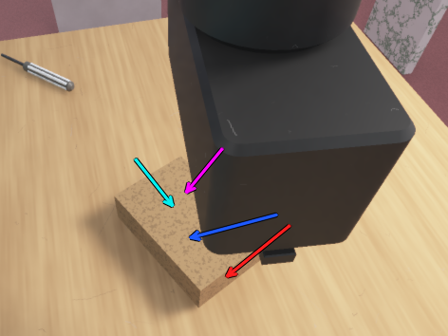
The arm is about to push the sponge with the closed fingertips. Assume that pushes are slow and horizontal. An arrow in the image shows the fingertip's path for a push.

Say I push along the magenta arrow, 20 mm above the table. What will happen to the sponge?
It slides, and turns counterclockwise by about 15° (seen from above).
